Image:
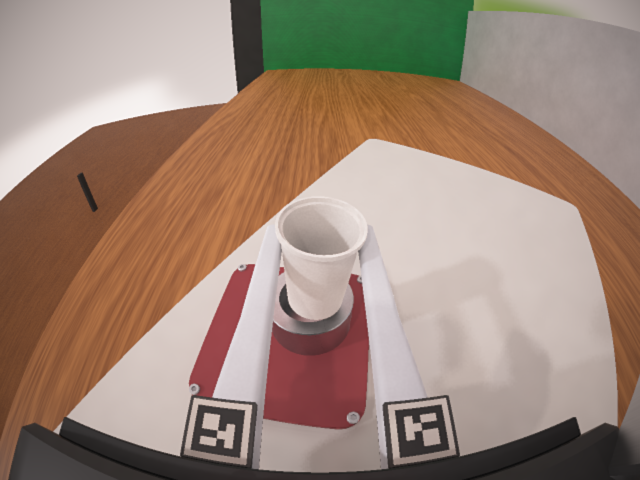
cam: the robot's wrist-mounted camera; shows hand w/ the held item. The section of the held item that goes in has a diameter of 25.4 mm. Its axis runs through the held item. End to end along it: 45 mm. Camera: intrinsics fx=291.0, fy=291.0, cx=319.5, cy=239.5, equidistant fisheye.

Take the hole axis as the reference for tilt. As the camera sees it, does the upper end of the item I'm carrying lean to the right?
Yes

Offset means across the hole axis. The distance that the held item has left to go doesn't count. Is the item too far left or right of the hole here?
right

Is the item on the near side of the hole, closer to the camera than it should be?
Yes

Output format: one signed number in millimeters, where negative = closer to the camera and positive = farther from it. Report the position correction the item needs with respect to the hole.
4.6

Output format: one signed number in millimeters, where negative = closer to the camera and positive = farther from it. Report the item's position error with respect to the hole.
-4.6

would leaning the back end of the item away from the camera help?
yes

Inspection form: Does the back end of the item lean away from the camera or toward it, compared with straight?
The back end leans 3° toward the camera.

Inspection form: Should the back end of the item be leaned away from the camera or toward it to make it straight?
The back end should be leaned 3° away from the camera.
